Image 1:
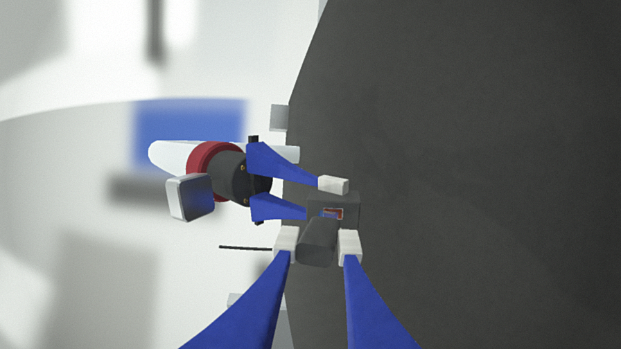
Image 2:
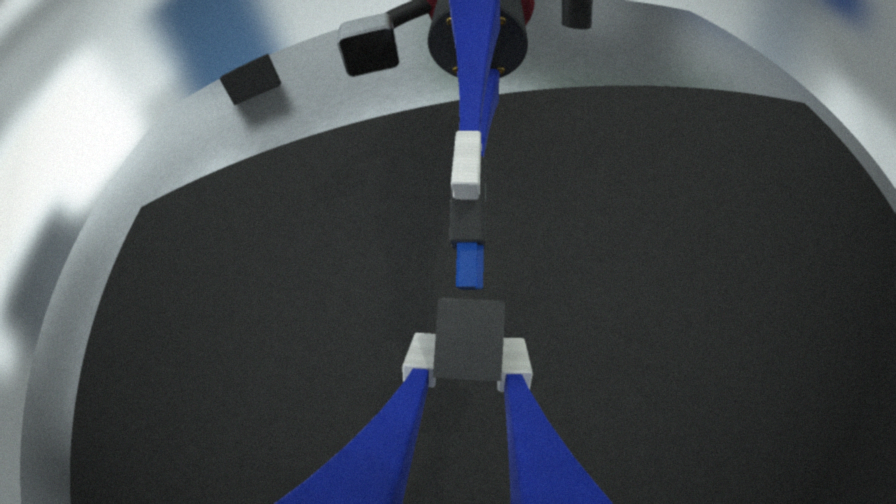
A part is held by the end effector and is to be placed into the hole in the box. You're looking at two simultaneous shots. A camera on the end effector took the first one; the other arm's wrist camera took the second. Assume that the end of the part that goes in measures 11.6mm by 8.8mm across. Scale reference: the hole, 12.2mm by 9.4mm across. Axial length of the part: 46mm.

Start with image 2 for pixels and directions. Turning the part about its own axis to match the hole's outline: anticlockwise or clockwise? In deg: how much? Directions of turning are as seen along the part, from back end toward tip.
Anticlockwise, 2.4°
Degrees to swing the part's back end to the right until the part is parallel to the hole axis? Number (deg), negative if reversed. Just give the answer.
1.5
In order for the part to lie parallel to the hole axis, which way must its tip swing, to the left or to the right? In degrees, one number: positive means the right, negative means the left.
-1.5
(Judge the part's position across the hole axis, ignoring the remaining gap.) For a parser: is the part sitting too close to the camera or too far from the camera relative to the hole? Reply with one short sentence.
It is too close to the camera.
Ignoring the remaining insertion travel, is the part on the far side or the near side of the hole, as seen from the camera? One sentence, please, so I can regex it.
It is on the near side.
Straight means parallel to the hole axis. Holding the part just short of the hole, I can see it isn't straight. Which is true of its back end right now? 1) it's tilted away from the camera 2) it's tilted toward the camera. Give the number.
2
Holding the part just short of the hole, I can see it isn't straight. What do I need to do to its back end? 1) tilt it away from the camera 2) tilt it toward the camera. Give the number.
1
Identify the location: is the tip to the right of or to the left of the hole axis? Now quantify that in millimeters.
Left, 1.0 mm
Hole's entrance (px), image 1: (332, 213)
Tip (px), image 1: (329, 215)
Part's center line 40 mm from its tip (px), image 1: (316, 248)
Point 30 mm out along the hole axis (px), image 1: (330, 236)
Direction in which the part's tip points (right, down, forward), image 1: [0.23, -0.22, 0.95]
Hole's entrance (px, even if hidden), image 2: (468, 306)
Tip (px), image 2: (466, 288)
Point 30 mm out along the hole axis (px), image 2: (472, 225)
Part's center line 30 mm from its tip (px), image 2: (468, 205)
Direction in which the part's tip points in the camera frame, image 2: [-0.04, 0.98, -0.19]
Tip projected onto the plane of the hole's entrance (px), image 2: (465, 305)
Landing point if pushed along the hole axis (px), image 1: (329, 212)
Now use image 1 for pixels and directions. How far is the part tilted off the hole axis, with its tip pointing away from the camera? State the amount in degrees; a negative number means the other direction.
1.0
